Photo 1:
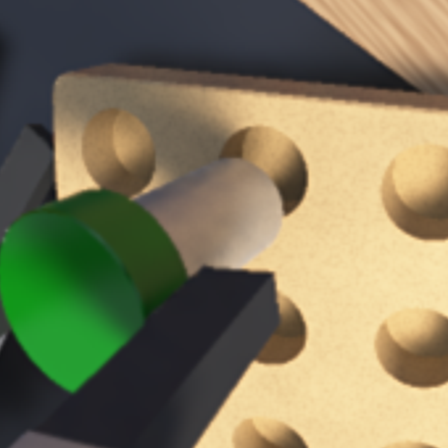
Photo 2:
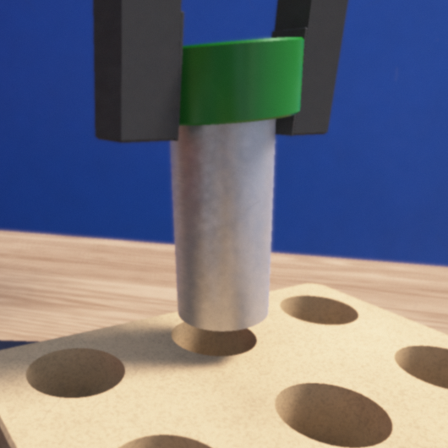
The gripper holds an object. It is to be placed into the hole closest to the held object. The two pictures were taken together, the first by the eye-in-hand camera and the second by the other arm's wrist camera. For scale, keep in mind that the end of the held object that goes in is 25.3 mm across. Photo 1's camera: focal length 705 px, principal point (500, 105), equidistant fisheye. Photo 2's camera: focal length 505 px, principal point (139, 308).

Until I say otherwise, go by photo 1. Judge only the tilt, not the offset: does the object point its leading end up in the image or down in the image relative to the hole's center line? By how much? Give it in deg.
down, 1°

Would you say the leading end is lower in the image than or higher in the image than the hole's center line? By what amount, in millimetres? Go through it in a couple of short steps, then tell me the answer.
Leading end at (237, 206), hole at (262, 173)
Gap along the axis ≈ 11.3 mm
Pushed straight in, it lands at (253, 194)
Its miss has a component of 20.6 px down in the image
Scale that way ≈ 3.67 px/mm
Offset = 20.6 / 3.67 = 5.6 mm
=> lower, 5.6 mm

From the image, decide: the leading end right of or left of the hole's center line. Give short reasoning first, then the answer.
Leading end at (237, 206), hole at (262, 173)
Gap along the axis ≈ 11.3 mm
Pushed straight in, it lands at (253, 194)
Its miss has a component of 10.3 px left
Scale that way ≈ 3.48 px/mm
Offset = 10.3 / 3.48 = 3.0 mm
=> left

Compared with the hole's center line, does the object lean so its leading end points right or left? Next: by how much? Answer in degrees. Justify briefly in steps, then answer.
Leading end at (237, 206)
50 mm back along its center line: (120, 277)
If it were straight, that would be at (142, 285)
The difference has a component of 21.2 px left
At about 4.37 px/mm, that's 21.2 / 4.37 = 4.9 mm
Its rear end leans asin(4.9 / 50) = 6° that way, so its leading end points right
=> right, 6°
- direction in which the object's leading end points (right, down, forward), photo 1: [0.12, -0.14, 0.98]
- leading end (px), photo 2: (222, 310)
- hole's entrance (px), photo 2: (213, 335)
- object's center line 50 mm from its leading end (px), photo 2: (221, 123)
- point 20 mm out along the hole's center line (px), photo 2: (218, 273)
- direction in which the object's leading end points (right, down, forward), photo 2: [0.07, 0.90, 0.43]
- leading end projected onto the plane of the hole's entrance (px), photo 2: (219, 345)

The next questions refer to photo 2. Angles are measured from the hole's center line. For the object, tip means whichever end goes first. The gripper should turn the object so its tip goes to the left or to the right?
So the tip goes to the left.

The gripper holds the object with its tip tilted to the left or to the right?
The tip is tilted to the right.
